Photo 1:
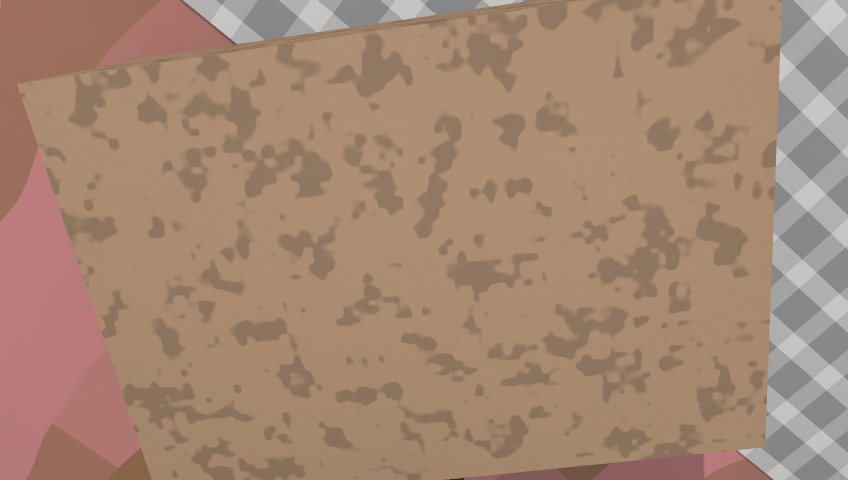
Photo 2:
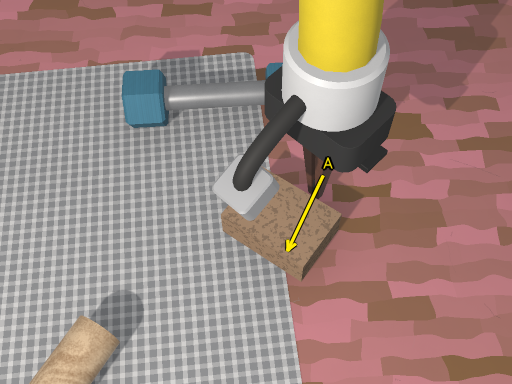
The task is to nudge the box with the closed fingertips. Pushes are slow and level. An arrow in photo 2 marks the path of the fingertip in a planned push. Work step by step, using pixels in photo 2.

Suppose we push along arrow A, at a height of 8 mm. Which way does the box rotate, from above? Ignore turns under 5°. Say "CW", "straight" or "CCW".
Center of mass: (280, 222)
Path: (322, 176) to (288, 249)
Looking along the push, its line passes 15 mm left of the center of mass.
Pushing on the left turns it clockwise.
Answer: CW
